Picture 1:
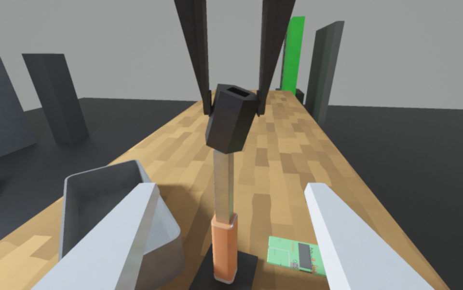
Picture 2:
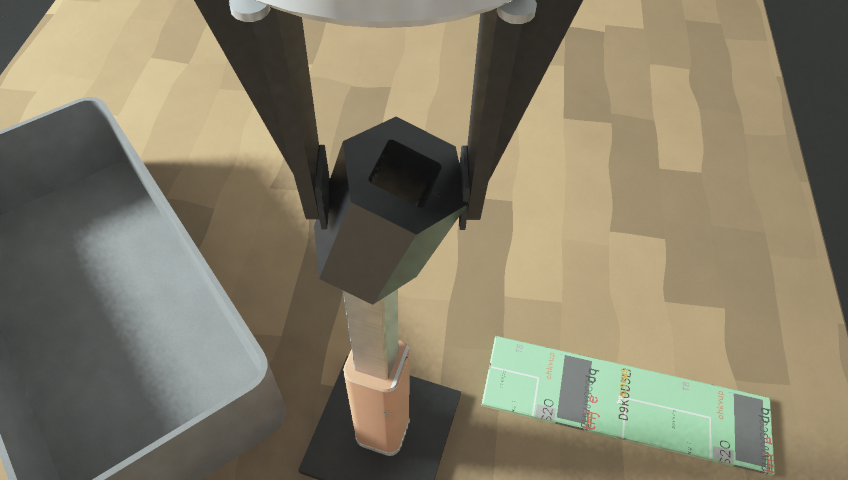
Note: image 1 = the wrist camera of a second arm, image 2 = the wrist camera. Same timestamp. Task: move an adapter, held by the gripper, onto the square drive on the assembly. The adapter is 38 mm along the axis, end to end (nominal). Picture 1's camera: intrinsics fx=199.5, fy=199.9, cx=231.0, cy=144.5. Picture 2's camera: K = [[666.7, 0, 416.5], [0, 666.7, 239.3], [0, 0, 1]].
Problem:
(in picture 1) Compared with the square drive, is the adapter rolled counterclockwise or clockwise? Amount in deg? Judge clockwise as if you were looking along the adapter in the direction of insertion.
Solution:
1.5 degrees clockwise

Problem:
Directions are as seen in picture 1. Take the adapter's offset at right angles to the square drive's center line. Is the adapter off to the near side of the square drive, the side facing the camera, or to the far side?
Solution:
near

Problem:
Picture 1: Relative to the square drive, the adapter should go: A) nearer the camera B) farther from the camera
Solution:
B

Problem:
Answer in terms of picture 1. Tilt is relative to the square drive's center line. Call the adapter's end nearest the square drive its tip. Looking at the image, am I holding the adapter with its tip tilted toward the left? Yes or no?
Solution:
Yes

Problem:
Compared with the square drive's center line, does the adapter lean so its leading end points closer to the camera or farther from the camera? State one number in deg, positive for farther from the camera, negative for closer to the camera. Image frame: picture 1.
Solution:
6.8

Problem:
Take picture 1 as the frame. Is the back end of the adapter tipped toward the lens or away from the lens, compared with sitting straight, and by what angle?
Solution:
Toward the lens, 6.8°

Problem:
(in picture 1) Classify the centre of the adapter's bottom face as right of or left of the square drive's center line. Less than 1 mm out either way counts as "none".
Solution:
none
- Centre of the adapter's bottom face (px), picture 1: (223, 142)
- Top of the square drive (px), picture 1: (223, 149)
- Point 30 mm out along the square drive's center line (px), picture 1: (223, 110)
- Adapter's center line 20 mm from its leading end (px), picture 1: (230, 117)
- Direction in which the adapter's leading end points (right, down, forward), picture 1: [-0.28, 0.83, 0.48]
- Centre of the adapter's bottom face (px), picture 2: (365, 252)
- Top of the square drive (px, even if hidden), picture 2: (368, 255)
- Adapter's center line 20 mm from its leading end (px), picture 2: (384, 214)
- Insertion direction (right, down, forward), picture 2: [-0.01, 0.57, 0.82]
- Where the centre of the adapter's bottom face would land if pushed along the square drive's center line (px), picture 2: (366, 266)
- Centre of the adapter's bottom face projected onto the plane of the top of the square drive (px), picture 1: (223, 151)

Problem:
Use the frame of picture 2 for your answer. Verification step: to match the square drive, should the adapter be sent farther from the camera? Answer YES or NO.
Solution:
YES
